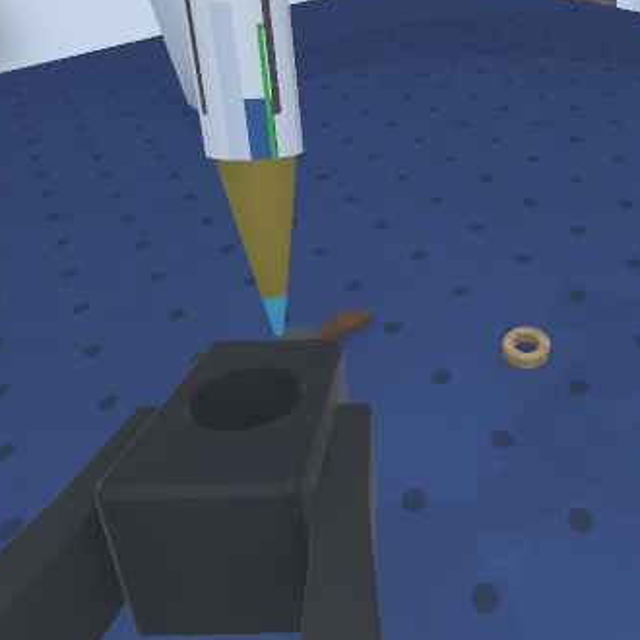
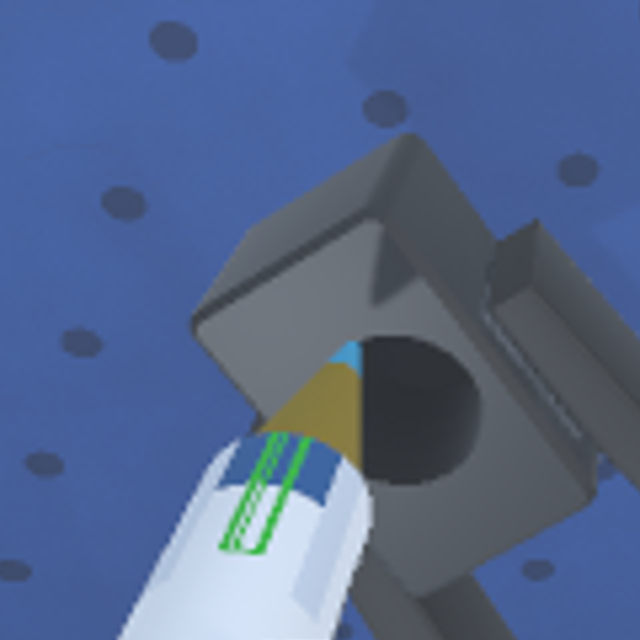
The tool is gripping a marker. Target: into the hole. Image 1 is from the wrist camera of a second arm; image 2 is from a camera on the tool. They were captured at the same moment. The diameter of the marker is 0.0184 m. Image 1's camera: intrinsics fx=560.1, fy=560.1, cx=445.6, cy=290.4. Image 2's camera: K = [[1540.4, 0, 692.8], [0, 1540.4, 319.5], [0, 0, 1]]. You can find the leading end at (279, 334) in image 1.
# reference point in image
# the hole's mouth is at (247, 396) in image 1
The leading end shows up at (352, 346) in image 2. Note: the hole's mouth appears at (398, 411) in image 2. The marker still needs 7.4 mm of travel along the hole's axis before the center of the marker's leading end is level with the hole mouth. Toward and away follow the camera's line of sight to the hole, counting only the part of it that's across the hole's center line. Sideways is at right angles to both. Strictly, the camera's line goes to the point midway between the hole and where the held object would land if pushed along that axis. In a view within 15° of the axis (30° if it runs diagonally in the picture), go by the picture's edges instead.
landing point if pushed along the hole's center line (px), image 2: (362, 323)
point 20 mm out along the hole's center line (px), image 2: (374, 485)
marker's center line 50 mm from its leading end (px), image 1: (249, 100)
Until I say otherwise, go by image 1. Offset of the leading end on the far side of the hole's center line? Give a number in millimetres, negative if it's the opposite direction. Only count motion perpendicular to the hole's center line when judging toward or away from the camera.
11.6
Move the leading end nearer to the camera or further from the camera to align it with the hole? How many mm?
nearer, 11.6 mm
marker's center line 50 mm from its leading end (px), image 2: (265, 557)
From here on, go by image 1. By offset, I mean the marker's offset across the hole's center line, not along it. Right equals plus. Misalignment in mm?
8.3 mm
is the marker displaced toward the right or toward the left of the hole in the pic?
toward the right
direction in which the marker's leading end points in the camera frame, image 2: [-0.02, -0.42, 0.91]
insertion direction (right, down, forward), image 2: [-0.02, -0.42, 0.91]
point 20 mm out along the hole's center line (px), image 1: (233, 307)
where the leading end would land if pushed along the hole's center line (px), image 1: (282, 363)
